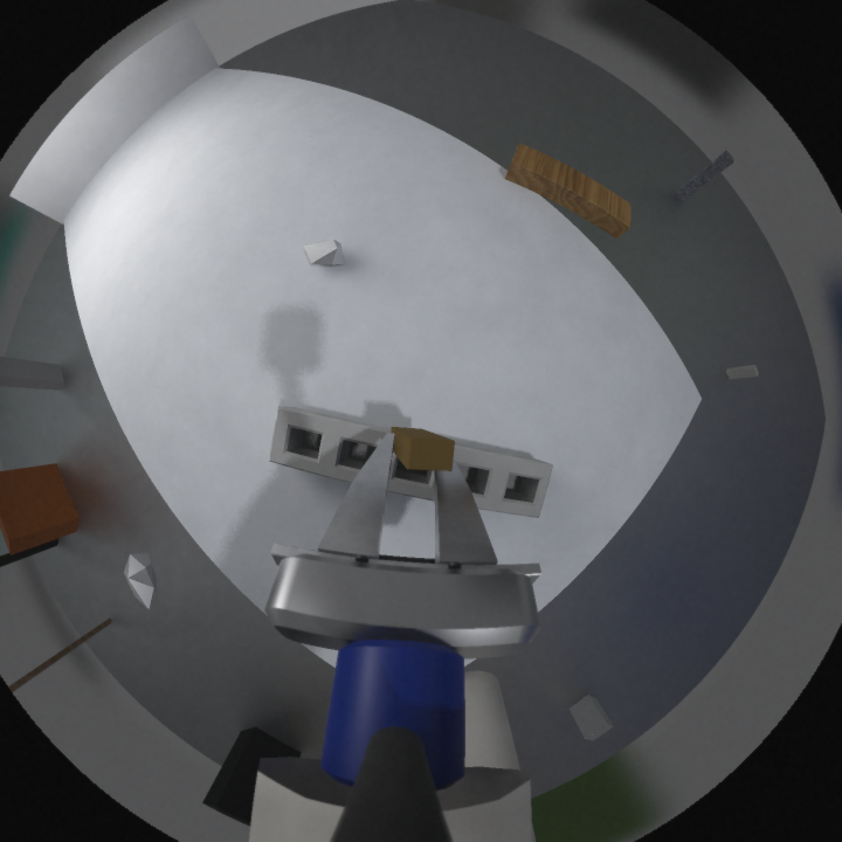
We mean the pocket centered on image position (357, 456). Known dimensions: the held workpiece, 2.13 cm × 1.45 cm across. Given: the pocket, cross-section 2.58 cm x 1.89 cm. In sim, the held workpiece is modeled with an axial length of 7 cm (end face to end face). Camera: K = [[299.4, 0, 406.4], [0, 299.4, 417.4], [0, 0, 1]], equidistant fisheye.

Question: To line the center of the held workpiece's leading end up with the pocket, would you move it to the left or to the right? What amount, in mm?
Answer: left, 35.1 mm
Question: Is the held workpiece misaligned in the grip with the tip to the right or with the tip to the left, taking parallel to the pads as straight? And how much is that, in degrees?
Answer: left, 10.5°
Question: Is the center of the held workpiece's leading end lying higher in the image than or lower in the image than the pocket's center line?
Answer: higher
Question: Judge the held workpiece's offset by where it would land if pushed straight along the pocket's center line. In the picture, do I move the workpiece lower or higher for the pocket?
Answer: Move it lower in the picture.
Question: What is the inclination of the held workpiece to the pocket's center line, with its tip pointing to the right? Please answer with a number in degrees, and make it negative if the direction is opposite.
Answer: -10.5
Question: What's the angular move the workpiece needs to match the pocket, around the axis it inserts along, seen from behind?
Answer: 7.5 degrees clockwise
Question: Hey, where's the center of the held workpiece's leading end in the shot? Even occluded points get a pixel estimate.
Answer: (405, 438)
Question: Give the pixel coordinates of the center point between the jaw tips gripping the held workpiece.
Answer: (414, 438)
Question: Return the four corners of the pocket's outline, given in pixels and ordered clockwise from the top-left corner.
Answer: (342, 439), (377, 447), (372, 473), (337, 464)
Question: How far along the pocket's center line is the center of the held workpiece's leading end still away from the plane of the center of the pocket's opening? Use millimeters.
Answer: Unclear from nearly end-on: probably 0 to 17 mm. A side view would settle it.
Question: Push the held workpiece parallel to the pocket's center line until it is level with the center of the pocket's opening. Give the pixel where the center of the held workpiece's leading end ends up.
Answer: (406, 437)
